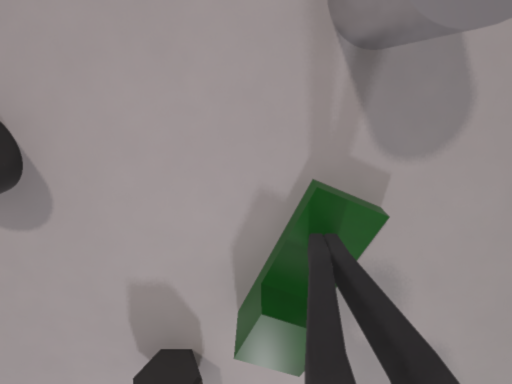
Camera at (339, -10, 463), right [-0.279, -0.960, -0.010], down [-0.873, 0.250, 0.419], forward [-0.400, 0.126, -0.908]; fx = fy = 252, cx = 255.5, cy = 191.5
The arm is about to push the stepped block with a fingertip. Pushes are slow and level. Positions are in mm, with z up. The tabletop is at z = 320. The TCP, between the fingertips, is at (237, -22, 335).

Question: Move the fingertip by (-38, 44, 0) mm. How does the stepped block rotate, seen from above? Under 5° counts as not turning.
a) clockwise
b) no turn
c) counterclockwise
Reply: c
